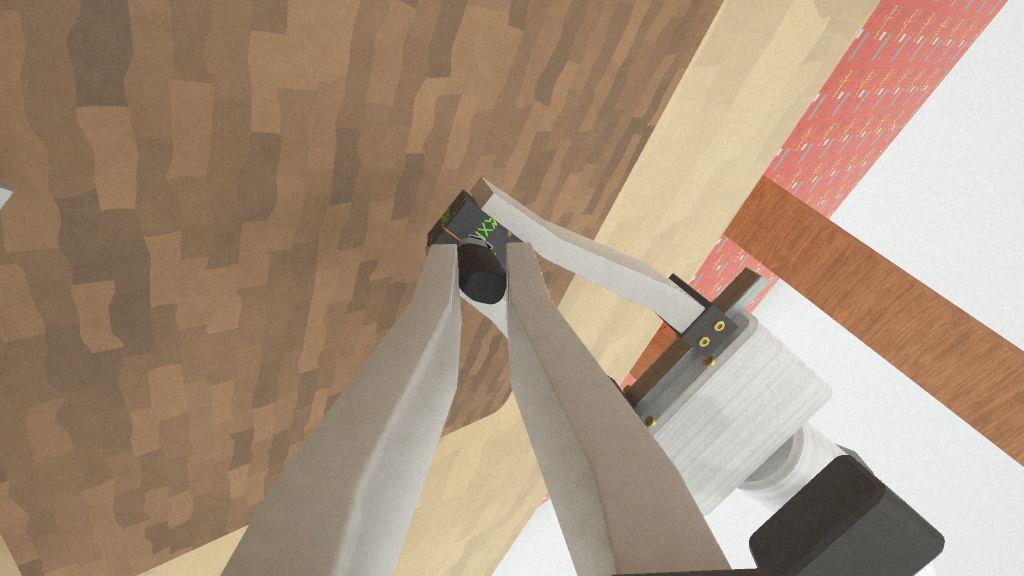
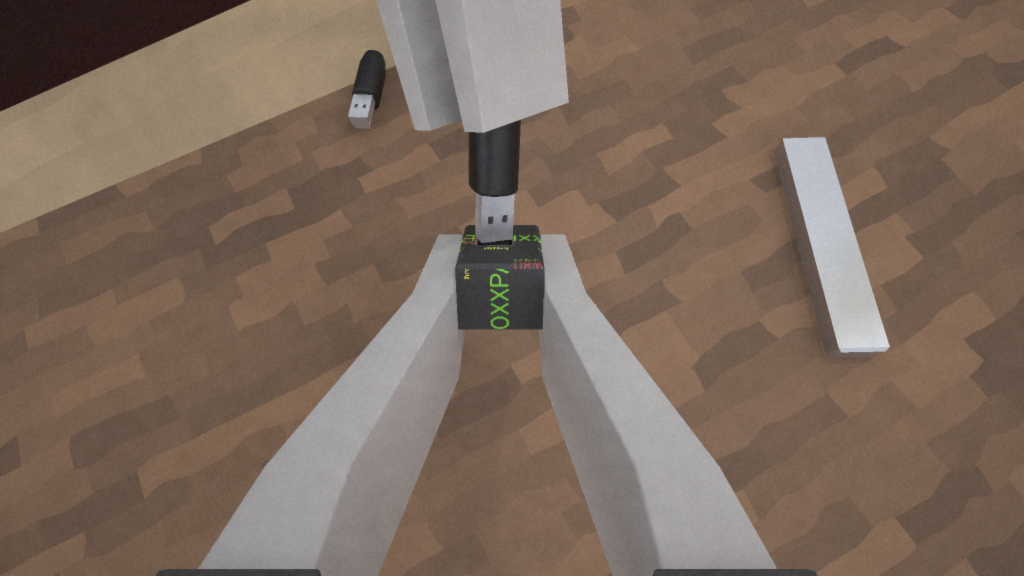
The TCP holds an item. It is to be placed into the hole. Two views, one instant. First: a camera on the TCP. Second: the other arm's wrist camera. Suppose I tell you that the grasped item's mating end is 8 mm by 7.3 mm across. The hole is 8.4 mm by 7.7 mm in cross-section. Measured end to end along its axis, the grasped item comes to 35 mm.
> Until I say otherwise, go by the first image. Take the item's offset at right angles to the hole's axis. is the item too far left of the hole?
yes
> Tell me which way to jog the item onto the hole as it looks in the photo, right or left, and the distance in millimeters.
Right, 1.4 millimeters
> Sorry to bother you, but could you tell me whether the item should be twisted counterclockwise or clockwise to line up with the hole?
Clockwise
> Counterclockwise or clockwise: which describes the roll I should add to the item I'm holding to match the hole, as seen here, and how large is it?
Clockwise, 22°.
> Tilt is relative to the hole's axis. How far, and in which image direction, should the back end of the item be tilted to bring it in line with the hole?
3° to the left
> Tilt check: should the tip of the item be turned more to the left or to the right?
right
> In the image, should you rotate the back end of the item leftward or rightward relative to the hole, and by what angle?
Leftward, 3°
